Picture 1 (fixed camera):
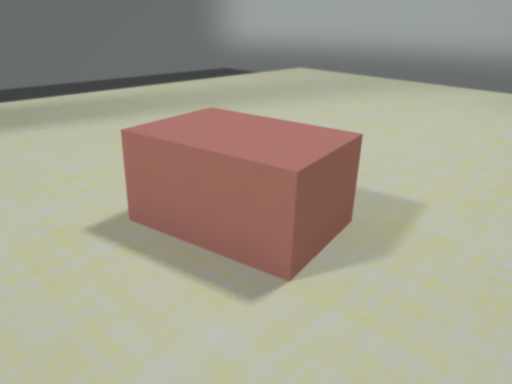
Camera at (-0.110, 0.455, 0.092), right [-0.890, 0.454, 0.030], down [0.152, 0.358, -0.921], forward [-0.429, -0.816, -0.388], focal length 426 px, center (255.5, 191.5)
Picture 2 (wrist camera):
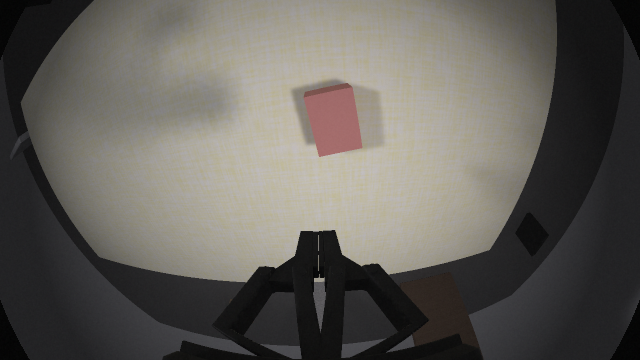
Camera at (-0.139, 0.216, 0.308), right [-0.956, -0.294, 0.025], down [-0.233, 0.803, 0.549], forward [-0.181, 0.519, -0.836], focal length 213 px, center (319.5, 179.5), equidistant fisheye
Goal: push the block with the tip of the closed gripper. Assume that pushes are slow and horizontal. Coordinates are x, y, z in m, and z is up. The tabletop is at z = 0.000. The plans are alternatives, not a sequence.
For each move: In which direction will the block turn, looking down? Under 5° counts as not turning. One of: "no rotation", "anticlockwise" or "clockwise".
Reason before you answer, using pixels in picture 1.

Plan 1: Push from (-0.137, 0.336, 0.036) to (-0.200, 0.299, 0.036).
Center of mass: (242, 178)
Path: (151, 204) to (274, 149)
Looking along the push, its line passes 0.013 m right of the center of mass.
Pushing on the right turns it counterclockwise.
Answer: anticlockwise

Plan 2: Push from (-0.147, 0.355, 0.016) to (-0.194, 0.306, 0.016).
Center of mass: (242, 178)
Path: (207, 286) to (266, 199)
Looking along the push, its line passes 0.014 m right of the center of mass.
Pushing on the right turns it counterclockwise.
Answer: anticlockwise
